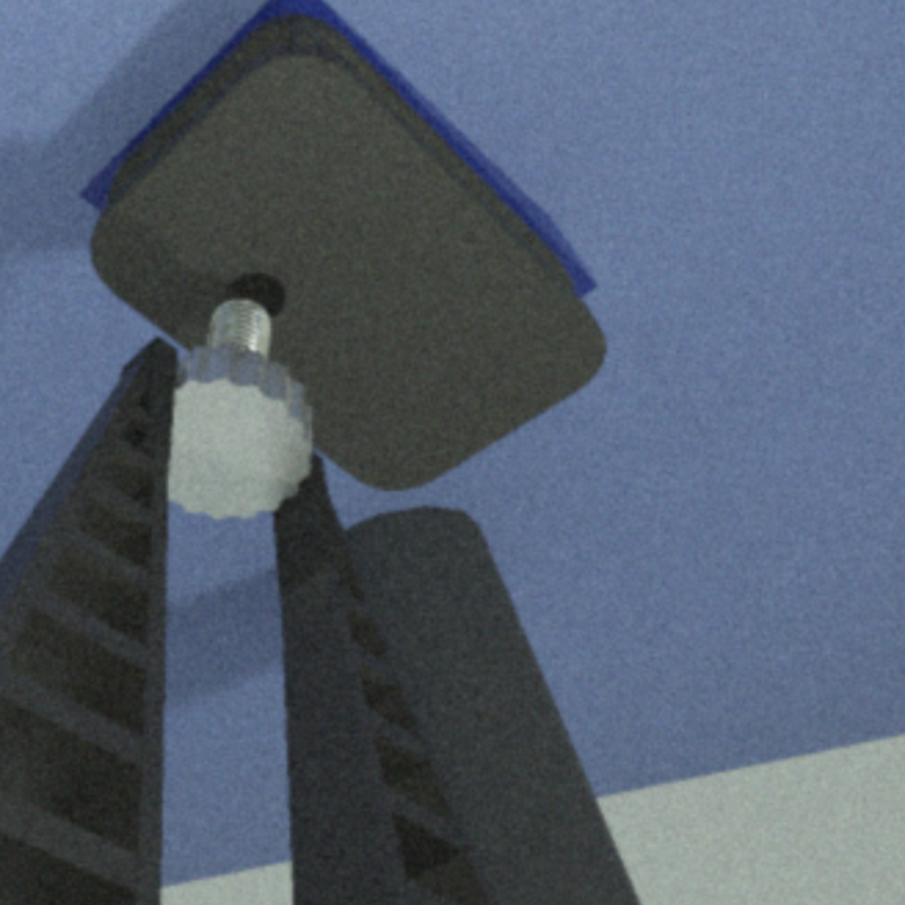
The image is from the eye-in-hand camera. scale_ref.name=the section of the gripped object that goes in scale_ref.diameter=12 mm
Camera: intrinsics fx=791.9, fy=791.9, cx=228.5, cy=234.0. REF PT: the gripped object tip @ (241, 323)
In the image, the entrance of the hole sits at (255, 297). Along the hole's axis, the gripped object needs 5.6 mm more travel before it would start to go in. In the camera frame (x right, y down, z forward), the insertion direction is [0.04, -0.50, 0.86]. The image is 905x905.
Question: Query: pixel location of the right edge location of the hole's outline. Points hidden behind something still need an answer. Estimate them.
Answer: (286, 298)
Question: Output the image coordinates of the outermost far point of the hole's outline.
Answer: (254, 322)
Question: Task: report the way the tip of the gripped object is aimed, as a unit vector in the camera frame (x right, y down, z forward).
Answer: [0.10, -0.45, 0.89]
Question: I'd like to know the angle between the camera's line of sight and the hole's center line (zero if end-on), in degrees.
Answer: 35°
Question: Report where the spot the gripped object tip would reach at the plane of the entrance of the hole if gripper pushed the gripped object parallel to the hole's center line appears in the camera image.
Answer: (242, 306)
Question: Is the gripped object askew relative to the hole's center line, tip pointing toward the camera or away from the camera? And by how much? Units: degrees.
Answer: Away, 3°
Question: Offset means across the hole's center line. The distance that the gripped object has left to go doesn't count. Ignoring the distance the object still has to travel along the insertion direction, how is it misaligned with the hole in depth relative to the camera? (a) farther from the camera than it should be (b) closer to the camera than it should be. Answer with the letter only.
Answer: a
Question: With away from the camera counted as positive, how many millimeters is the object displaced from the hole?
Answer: 2.4 mm
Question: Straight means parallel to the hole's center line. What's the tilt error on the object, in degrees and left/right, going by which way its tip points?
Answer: 4° right
